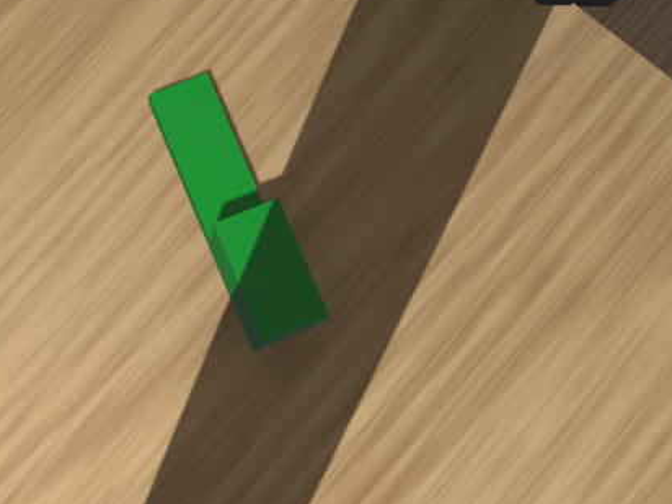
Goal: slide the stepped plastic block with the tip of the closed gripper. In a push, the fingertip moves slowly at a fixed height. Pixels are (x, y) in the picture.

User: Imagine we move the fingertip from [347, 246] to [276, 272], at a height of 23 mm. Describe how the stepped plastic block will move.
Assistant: It slides, and turns clockwise by about 15° (seen from above).
